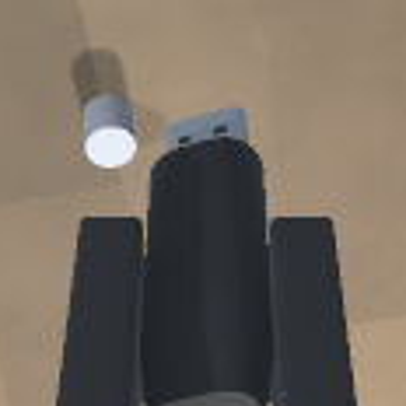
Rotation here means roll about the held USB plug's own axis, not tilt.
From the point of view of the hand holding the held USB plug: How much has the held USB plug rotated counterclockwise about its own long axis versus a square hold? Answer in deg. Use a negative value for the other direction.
+20

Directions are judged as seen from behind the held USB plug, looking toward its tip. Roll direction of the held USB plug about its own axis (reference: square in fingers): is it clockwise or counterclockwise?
Counterclockwise

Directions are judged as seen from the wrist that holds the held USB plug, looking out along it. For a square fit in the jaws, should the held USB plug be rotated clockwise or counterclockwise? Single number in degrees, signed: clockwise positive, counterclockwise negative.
+20

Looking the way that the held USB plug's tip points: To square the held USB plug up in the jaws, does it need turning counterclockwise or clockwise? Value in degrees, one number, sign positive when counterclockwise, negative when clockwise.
-20
